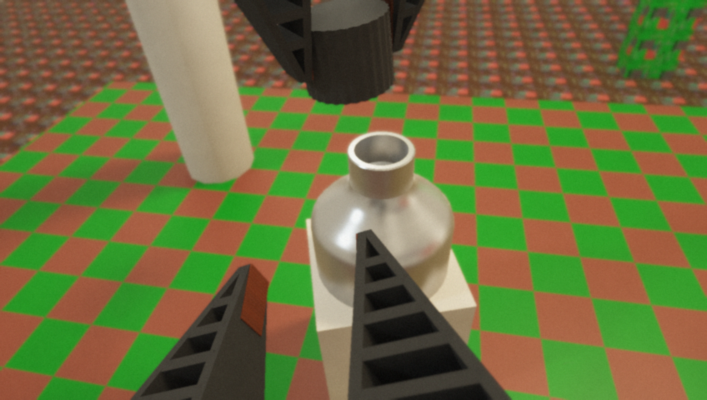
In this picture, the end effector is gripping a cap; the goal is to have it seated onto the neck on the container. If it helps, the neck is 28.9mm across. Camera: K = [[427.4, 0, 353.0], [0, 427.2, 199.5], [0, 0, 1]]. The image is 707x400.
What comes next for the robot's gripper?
Swing the cap's rear end 4.9 degrees right, pivoting on its lower end. Move the cap 1.16 cm right and 0.26 cm closer to the camera. Then push it straight on.
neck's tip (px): (381, 149)
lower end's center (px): (350, 83)
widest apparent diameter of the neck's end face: 65 px
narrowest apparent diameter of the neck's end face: 37 px
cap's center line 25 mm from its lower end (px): (340, 17)
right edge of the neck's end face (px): (413, 148)
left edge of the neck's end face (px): (348, 150)
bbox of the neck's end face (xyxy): [348, 132, 413, 168]
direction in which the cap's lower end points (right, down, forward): [0.13, 0.75, 0.64]
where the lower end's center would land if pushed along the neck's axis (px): (354, 146)
